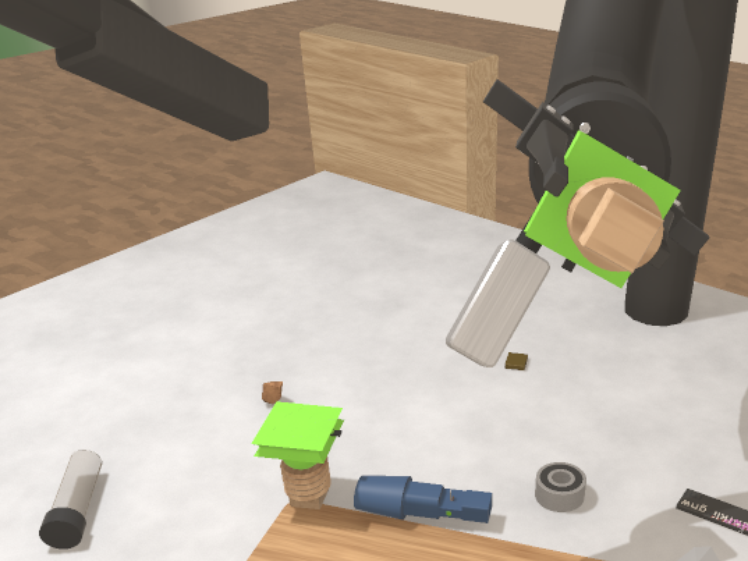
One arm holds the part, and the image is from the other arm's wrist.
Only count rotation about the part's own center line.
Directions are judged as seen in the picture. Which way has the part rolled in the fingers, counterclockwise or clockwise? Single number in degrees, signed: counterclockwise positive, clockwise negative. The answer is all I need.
5
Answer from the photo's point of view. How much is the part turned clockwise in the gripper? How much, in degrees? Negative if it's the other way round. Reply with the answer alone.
-5
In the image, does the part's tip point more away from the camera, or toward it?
Toward
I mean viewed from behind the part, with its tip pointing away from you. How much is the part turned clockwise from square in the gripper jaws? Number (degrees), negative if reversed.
5
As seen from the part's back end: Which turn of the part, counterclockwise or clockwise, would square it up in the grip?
Counterclockwise
